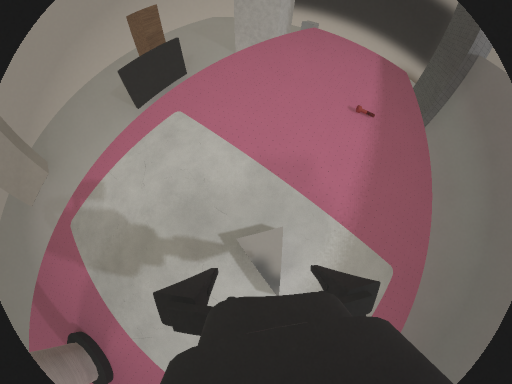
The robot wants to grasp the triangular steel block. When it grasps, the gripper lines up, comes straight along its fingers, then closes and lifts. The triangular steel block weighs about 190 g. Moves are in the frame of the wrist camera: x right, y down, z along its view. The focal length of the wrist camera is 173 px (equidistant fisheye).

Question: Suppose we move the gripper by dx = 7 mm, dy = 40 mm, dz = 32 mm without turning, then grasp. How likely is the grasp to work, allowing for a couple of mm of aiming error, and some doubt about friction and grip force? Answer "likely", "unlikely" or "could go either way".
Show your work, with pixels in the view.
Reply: Open fingertips: (235, 293) and (303, 290)
Their height above the table: 8 mm
Way in: clear.
The fingers overlap it by 10 mm from their tips.
Width at the pads: 3 mm
Once gripped, the pads press on it about 20° from head-on.
Weight: about 190 g
Center of mass: (265, 255)
The pads can hold that.
Answer: likely

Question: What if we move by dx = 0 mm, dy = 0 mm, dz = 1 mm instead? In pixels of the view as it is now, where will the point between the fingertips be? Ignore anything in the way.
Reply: (265, 270)

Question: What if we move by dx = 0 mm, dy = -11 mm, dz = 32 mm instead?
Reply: (263, 242)

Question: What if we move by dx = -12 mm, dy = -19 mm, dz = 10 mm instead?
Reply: (248, 241)

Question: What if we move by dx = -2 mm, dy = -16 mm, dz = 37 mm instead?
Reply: (261, 235)

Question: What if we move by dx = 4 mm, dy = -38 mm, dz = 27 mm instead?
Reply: (269, 211)

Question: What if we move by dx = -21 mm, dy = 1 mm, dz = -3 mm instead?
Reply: (234, 273)

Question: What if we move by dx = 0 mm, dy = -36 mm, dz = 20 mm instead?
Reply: (264, 215)

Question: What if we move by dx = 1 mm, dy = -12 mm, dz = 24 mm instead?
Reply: (264, 244)
